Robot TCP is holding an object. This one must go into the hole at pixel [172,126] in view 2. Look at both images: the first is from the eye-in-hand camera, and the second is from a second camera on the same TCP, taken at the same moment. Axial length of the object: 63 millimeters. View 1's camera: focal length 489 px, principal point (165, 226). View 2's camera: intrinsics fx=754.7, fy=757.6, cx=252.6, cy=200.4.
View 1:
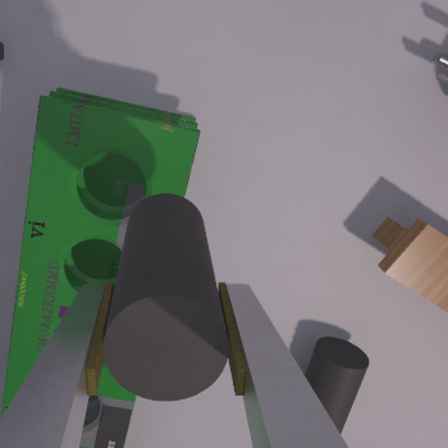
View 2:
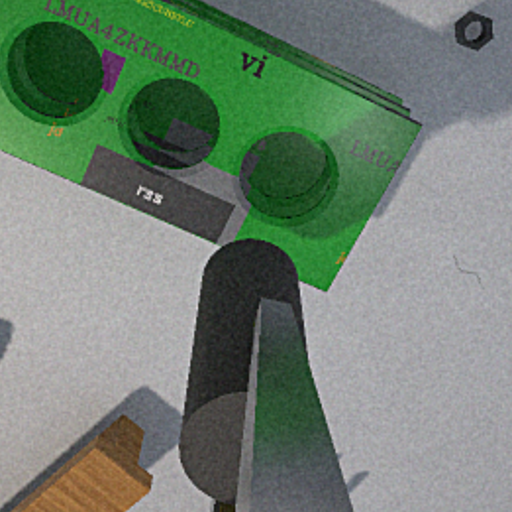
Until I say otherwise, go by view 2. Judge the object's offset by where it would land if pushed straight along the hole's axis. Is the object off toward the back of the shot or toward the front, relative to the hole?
Toward the back
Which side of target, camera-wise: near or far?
Far.
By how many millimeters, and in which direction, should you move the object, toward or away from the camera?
29 mm toward the camera
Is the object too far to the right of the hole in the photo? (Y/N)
Y
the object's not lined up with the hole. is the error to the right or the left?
to the right
